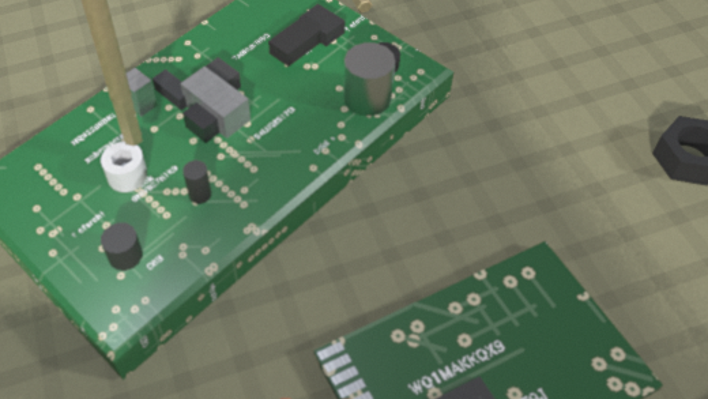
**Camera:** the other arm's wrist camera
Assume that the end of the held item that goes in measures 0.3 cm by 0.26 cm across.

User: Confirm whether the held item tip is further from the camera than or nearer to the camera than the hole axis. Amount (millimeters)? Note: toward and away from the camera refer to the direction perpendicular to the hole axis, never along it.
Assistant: 1 mm further
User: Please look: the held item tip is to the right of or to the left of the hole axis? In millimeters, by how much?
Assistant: 2 mm right
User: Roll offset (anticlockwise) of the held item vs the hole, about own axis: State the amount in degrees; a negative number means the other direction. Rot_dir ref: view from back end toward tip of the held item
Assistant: 0
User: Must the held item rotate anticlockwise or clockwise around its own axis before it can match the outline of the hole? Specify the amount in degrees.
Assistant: 0 deg
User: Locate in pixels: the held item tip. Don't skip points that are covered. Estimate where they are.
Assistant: (133, 139)
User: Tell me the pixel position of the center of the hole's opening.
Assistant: (121, 157)
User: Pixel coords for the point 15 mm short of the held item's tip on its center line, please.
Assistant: (114, 71)
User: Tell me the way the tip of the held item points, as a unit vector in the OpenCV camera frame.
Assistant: [0.04, 0.61, 0.79]
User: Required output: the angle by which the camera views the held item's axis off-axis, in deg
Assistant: 40
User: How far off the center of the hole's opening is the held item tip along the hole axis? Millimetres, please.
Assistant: 2 mm
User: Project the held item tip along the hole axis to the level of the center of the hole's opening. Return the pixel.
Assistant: (135, 147)
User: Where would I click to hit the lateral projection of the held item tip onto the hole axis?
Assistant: (119, 150)
